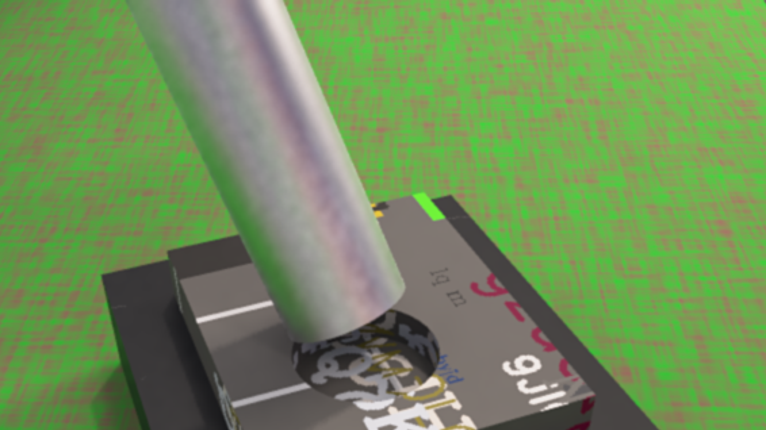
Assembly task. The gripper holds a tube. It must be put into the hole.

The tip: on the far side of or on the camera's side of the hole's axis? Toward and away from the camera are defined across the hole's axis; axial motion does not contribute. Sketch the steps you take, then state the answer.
Tip at [346, 309], hole at [365, 351]
Gap along the axis ≈ 7.9 mm
Pushed straight in, it lands at [346, 334]
Its miss has a component of 17.6 px away from the camera
Scale that way ≈ 2.56 px/mm
Offset = 17.6 / 2.56 = 6.9 mm
So: Far side

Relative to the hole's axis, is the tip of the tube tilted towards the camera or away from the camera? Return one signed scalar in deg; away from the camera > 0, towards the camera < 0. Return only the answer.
-18

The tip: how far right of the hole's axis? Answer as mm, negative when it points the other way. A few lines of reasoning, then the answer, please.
Tip at [346, 309], hole at [365, 351]
Gap along the axis ≈ 7.9 mm
Pushed straight in, it lands at [346, 334]
Its miss has a component of 18.4 px left
Scale that way ≈ 4.0 px/mm
Offset = 18.4 / 4.0 = 4.6 mm
So: -4.6

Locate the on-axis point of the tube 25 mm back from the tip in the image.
[304, 219]

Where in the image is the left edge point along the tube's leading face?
[288, 333]

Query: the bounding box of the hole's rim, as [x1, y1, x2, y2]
[291, 306, 440, 402]

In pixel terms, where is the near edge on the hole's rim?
[366, 402]

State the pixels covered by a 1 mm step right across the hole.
4.0

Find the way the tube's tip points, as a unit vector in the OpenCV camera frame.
[0.41, 0.84, 0.35]
